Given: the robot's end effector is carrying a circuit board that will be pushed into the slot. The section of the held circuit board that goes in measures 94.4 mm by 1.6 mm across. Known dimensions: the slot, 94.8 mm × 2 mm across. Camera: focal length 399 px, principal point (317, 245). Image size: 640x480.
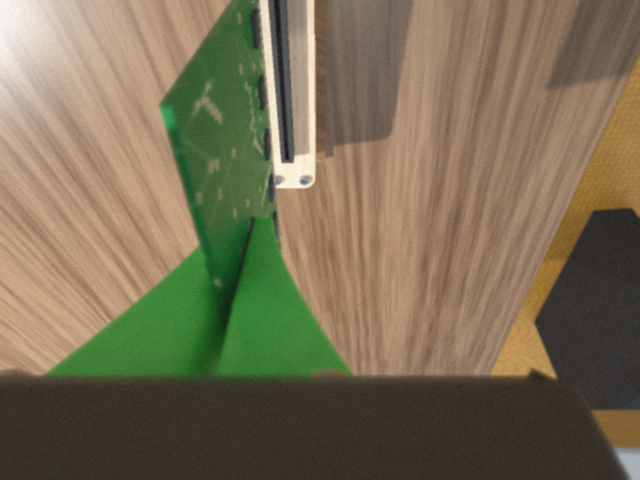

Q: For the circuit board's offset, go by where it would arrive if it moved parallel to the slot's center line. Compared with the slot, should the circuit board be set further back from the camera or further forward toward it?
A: Further forward
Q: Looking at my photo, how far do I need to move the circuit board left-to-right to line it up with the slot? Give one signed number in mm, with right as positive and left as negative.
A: -2.2 mm
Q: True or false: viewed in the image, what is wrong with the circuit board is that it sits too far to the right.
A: True
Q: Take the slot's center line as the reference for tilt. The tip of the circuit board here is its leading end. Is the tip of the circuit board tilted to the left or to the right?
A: The tip is tilted to the right.
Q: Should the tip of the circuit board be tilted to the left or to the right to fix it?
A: The tip should be tilted to the left.
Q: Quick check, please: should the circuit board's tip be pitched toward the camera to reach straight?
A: Yes
